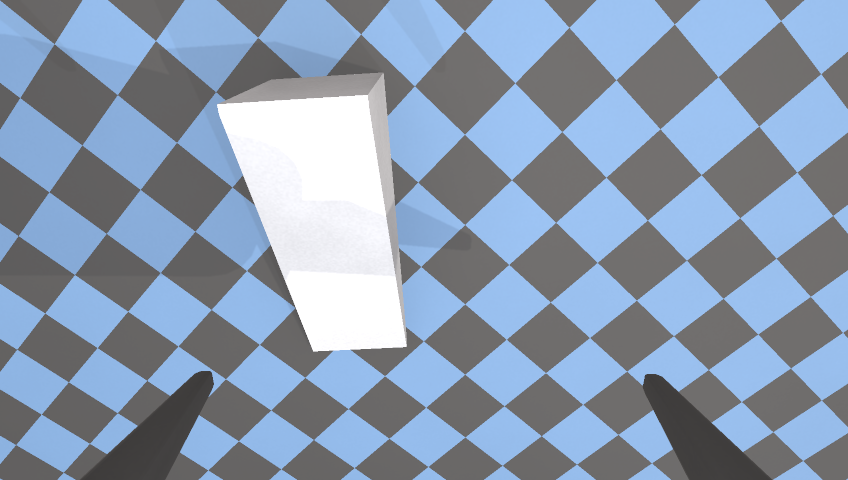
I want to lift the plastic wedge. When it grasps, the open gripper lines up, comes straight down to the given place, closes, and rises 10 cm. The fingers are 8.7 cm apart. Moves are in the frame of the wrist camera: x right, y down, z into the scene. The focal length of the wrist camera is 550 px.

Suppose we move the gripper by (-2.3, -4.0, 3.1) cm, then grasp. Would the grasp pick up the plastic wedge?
Yes.

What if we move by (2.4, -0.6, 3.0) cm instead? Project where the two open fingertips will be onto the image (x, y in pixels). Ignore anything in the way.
(350, 327) and (691, 329)

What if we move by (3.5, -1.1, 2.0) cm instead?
(390, 313) and (755, 315)

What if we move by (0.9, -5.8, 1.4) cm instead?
(275, 109) and (657, 110)

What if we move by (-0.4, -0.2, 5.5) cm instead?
(269, 327) and (557, 329)

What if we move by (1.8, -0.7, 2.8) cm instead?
(328, 323) and (671, 325)

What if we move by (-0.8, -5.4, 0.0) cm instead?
(174, 109) and (604, 110)
